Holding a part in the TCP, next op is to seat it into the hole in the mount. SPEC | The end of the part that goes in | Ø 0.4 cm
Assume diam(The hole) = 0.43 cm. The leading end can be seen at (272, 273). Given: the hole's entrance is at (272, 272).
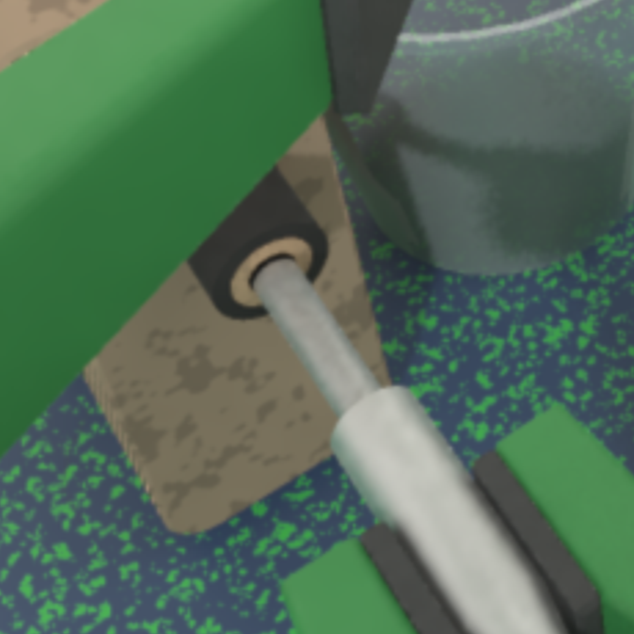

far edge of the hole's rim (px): (280, 284)
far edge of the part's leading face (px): (278, 281)
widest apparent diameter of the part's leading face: 35 px
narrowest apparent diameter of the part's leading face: 20 px
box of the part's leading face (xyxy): [257, 260, 287, 285]
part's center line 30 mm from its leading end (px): (448, 534)
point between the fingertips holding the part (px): (435, 525)
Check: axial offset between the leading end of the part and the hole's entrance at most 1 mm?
yes
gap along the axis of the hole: 0.0002 m
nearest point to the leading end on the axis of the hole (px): (272, 273)
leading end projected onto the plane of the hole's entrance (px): (271, 271)
